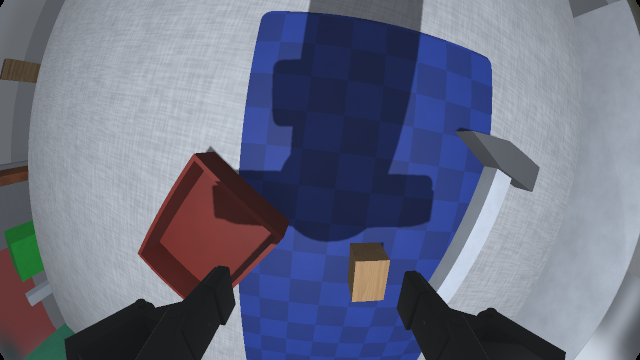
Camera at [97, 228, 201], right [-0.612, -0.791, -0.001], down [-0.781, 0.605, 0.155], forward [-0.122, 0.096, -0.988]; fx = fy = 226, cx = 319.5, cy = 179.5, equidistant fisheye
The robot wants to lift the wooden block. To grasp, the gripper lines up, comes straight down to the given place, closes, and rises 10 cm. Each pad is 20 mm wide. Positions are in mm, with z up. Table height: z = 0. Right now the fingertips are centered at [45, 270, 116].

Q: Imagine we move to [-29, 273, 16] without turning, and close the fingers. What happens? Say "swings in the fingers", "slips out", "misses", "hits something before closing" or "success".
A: success

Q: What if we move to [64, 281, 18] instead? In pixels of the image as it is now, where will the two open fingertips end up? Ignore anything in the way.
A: [248, 211] and [340, 215]

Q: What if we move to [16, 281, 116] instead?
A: [259, 331] and [406, 330]
